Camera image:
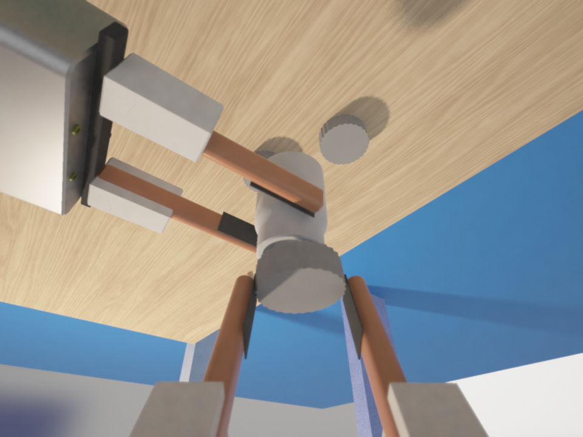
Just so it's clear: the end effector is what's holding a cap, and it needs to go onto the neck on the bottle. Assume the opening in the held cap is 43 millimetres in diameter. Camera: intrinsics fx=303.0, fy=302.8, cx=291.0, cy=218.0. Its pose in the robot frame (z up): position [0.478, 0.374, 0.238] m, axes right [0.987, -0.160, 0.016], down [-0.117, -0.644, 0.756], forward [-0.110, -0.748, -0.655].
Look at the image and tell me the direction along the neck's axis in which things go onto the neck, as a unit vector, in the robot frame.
[0.03, 0.05, -1.00]
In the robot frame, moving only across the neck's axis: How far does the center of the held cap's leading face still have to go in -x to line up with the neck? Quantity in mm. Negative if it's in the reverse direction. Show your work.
Move right ≈ -4.6 mm, along [0.99, -0.15, 0.02]
Move away from the camera ≈ 11.2 mm, along [-0.15, -0.99, -0.05]
x: -4.6 × 0.99 + 11.2 × -0.15 = -6.2 mm
Answer: 6.2
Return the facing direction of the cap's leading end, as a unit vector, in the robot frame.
[-0.05, -0.02, -1.00]
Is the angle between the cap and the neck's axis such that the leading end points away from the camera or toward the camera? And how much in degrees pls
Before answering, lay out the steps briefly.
Leading end at x=298, y=266
10 mm back along its center line: x=300, y=282
If it were straight, that would be at x=298, y=283
The difference has a component of 0.6 px toward the camera
At about 0.84 px/mm, that's 0.6 / 0.84 = 0.7 mm
Its tail end leans asin(0.7 / 10) = 4° that way, so its leading end points away from the camera
Answer: away, 4°
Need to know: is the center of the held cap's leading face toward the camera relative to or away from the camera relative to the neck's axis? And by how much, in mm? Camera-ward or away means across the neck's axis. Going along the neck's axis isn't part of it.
toward, 11.2 mm
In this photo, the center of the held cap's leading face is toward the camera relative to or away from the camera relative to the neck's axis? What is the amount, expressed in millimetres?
toward, 11.2 mm
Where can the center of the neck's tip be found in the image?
x=290, y=255
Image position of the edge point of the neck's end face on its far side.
x=291, y=271
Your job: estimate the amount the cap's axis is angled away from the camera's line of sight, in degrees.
57°
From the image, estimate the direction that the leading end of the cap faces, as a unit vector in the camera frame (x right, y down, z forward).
[-0.06, -0.74, 0.67]
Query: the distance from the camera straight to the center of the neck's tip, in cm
18.8 cm
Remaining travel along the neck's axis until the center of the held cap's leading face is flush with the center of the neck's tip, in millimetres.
14.3 mm
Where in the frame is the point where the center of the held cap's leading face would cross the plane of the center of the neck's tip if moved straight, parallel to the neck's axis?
x=298, y=245
